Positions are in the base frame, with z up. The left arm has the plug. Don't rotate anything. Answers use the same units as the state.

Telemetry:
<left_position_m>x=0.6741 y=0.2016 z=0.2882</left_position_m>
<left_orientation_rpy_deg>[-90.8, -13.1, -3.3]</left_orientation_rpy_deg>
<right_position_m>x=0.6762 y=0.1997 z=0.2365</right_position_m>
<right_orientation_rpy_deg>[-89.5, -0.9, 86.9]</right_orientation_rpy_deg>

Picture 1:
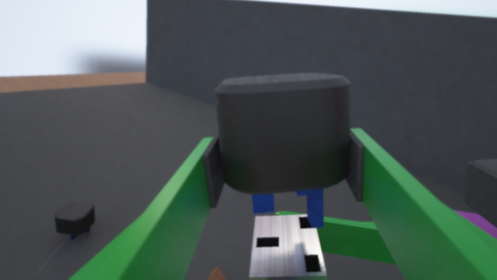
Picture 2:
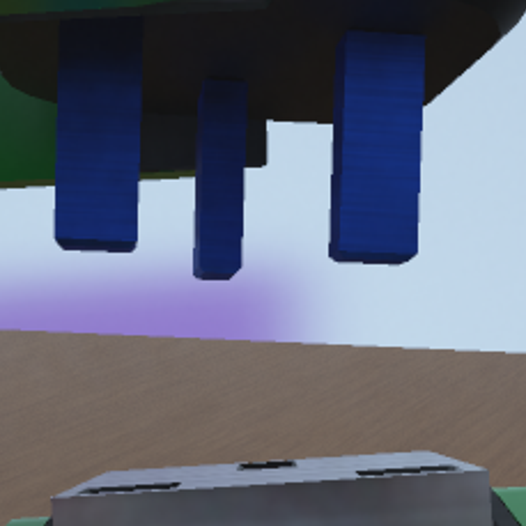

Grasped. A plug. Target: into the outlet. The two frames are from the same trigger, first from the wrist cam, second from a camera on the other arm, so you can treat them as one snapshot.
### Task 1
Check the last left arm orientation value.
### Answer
[-90.8, -13.1, -3.3]

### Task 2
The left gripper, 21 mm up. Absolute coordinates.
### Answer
x=0.6741 y=0.2016 z=0.3092
